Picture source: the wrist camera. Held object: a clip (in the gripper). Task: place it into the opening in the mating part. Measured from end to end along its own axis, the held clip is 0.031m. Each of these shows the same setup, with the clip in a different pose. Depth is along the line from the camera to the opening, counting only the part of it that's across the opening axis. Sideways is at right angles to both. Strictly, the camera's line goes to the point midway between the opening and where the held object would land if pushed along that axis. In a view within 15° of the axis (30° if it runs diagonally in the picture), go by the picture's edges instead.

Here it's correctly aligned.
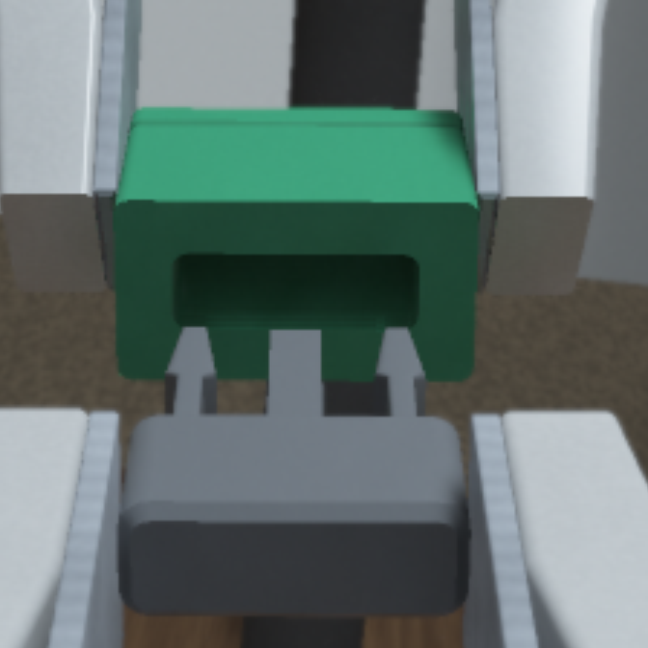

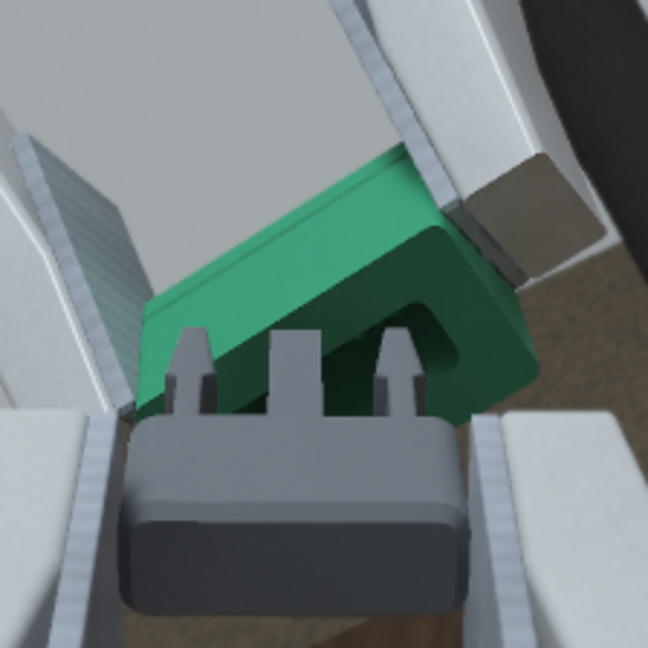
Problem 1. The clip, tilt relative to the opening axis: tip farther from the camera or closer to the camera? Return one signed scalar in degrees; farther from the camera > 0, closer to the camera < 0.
-2
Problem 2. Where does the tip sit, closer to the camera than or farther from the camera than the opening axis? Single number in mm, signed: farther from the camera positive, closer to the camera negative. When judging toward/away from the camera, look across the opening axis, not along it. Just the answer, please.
-7
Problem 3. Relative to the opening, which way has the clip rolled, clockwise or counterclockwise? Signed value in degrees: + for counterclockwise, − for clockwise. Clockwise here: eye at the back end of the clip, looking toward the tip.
-34
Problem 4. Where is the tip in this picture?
(295, 361)
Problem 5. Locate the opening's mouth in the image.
(337, 393)
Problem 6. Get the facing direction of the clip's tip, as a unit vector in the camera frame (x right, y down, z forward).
[-0.01, -0.35, 0.94]

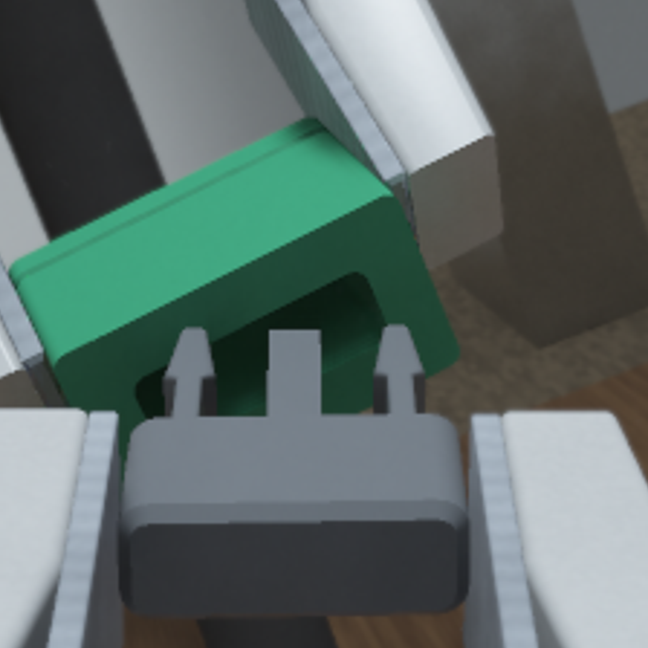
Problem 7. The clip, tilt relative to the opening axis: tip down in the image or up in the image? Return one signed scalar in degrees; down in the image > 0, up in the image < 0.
-3
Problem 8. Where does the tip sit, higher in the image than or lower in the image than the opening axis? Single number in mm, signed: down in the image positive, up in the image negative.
-1
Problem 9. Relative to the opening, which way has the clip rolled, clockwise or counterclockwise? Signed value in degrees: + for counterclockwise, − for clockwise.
-21
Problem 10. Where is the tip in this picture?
(295, 361)
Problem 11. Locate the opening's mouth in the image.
(262, 360)
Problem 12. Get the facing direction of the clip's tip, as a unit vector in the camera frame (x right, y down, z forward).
[-0.01, -0.35, 0.94]

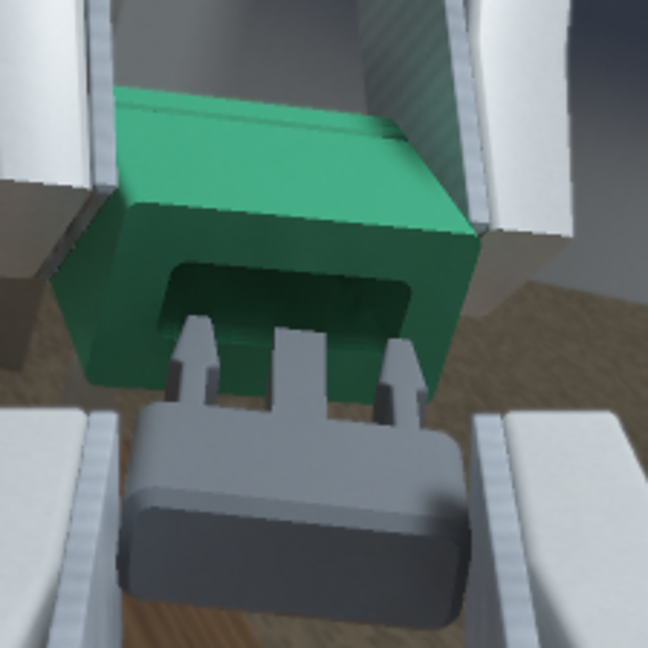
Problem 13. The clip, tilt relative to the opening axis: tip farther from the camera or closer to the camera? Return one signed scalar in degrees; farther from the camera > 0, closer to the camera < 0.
12
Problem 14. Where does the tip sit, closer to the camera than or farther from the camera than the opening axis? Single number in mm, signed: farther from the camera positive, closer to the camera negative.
2
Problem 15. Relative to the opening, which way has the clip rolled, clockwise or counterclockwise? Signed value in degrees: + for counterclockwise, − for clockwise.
7
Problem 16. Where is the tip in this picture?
(295, 361)
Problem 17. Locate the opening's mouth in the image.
(286, 309)
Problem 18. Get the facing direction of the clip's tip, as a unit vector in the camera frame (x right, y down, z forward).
[-0.01, -0.35, 0.94]

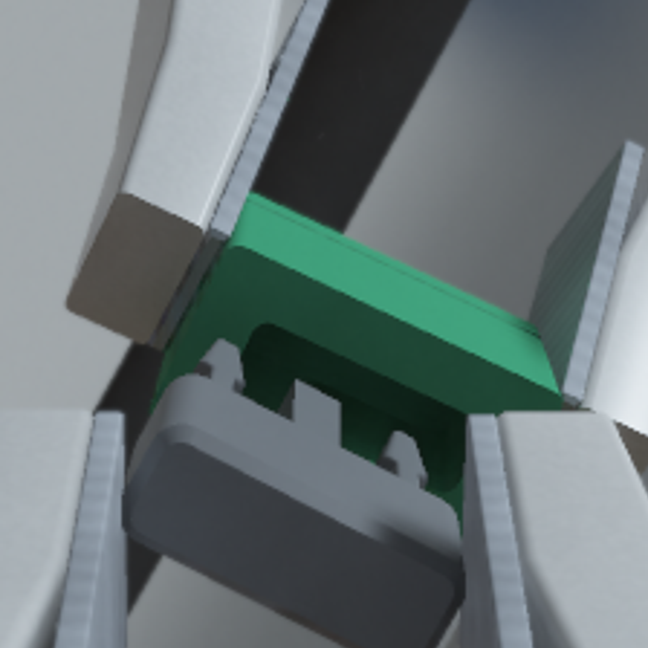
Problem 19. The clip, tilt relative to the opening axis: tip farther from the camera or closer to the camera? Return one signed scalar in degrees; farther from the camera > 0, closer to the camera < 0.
0
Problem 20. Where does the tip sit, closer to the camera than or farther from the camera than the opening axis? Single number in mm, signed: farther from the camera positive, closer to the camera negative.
-1
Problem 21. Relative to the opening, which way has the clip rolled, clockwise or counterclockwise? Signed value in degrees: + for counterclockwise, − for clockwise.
-3
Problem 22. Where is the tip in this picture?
(299, 421)
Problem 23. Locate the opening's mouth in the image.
(355, 408)
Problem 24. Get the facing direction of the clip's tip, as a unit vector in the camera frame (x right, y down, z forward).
[0.00, -0.16, 0.99]

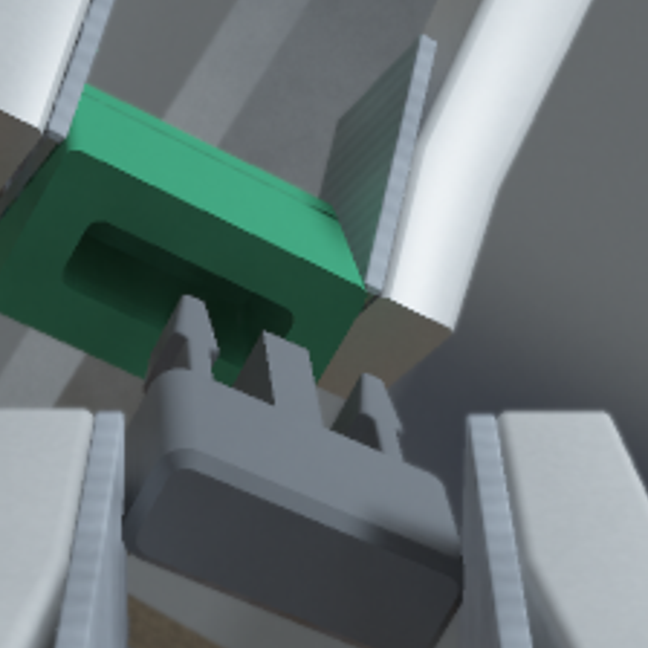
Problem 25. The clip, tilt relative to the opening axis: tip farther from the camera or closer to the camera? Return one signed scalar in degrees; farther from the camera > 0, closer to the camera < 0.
-1
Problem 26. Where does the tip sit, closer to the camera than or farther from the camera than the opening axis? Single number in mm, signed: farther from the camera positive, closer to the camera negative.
-2
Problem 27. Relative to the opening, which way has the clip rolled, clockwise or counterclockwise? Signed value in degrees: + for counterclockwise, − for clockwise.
2
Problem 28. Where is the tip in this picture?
(267, 369)
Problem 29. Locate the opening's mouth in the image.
(178, 298)
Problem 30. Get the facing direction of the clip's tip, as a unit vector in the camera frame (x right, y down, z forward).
[-0.10, -0.33, 0.94]

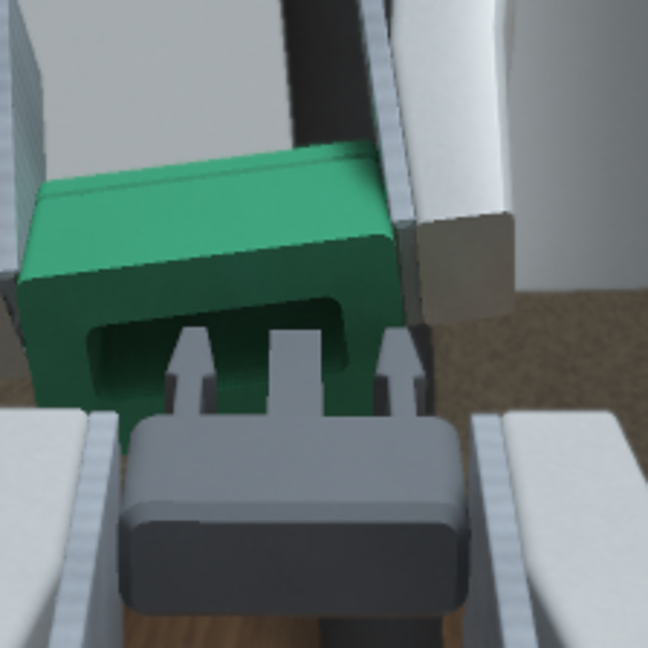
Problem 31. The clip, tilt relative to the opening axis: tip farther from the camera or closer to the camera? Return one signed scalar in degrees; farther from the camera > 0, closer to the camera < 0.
-1
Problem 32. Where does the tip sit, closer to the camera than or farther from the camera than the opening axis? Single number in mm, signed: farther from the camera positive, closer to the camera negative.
-1
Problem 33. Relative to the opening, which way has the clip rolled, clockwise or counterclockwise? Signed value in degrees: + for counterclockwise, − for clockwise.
-8
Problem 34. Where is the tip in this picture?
(295, 361)
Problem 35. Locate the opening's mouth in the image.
(217, 350)
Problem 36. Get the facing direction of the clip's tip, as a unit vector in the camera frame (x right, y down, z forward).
[-0.01, -0.35, 0.94]

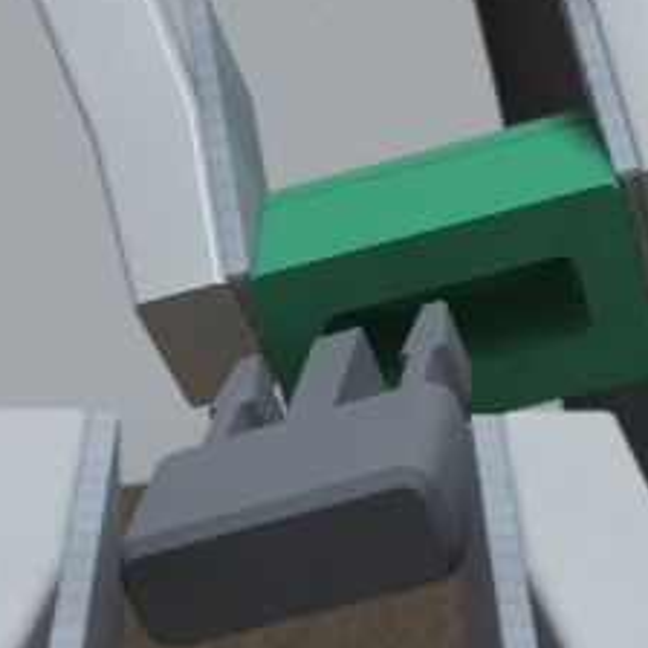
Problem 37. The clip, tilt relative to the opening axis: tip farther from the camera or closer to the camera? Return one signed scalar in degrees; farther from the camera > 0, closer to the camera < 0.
-5
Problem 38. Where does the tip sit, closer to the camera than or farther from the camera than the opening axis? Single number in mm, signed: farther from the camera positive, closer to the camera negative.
2
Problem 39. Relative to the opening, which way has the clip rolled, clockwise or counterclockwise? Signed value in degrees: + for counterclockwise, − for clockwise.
6
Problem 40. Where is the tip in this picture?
(352, 363)
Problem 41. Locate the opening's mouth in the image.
(457, 325)
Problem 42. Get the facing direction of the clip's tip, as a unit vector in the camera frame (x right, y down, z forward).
[0.16, -0.35, 0.92]
